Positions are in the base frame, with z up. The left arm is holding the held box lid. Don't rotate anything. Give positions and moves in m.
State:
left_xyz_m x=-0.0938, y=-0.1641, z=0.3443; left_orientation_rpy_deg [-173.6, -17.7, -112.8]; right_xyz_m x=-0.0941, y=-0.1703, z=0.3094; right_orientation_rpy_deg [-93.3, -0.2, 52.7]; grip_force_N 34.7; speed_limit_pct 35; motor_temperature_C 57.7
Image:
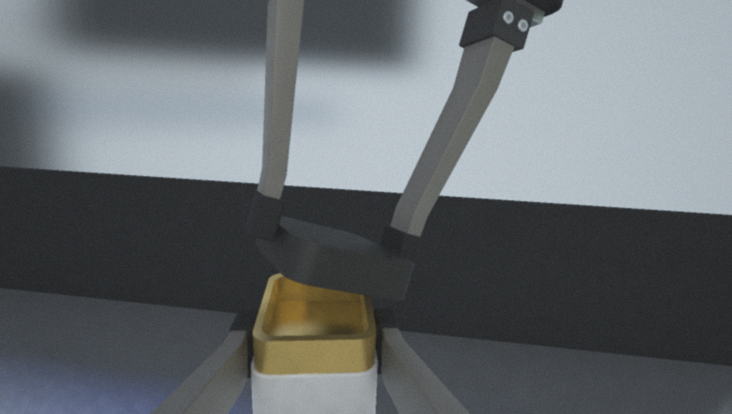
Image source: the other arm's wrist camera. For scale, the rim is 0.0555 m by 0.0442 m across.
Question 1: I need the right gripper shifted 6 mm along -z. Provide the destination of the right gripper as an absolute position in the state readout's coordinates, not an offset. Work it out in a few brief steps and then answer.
Now at x=-0.0941, y=-0.1703, z=0.3094
Move by x=0.0000, y=0.0000, z=-0.0060
x: -0.0941 + 0.0000 = -0.0941
y: -0.1703 + 0.0000 = -0.1703
z: 0.3094 - 0.0060 = 0.3034
So: x=-0.0941, y=-0.1703, z=0.3034
